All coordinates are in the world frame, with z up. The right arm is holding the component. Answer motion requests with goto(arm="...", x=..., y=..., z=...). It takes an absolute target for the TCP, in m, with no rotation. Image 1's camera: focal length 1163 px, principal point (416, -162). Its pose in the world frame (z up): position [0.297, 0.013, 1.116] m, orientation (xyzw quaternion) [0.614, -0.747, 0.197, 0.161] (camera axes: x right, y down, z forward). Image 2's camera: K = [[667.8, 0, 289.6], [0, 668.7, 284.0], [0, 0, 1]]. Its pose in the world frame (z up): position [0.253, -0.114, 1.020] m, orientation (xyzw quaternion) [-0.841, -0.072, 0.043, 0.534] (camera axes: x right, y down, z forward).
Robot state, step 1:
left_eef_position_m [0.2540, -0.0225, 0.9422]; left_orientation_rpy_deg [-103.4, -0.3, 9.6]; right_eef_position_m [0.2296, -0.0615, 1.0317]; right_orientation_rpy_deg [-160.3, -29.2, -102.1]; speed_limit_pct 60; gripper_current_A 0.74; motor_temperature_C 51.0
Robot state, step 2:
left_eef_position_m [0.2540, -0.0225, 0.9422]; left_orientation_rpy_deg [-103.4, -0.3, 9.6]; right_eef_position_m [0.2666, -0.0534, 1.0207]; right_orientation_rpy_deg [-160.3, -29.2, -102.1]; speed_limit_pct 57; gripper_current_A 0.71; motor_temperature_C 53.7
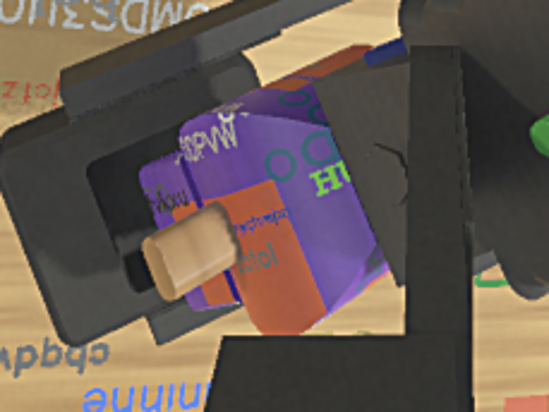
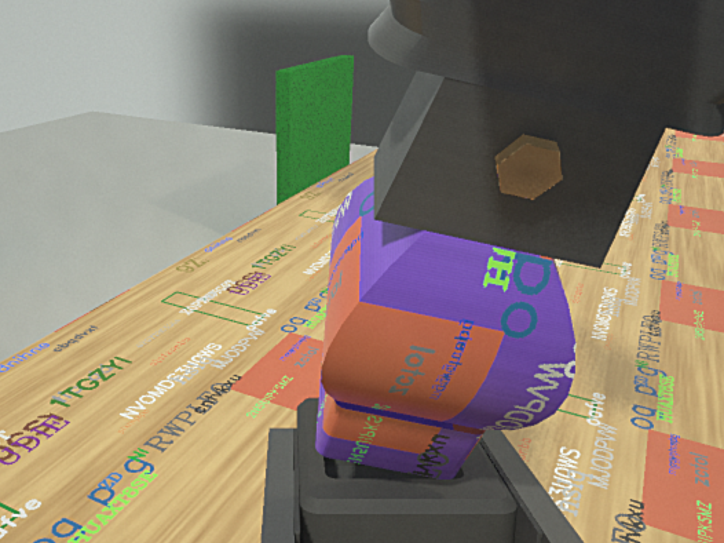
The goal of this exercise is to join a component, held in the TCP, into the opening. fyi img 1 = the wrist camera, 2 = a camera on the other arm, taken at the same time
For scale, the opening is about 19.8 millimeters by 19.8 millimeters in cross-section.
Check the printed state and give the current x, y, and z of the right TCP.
[0.2666, -0.0534, 1.0207]

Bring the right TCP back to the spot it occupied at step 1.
goto(arm="right", x=0.2296, y=-0.0615, z=1.0317)
